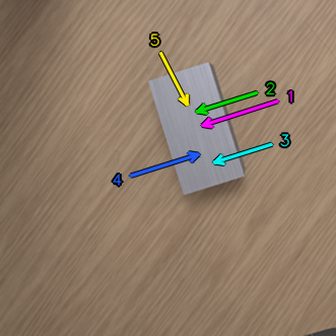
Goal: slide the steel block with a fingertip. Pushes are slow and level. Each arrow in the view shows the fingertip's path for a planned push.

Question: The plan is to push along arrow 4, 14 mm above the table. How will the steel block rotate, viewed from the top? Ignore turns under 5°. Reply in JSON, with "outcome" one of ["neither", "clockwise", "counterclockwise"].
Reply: {"outcome": "counterclockwise"}
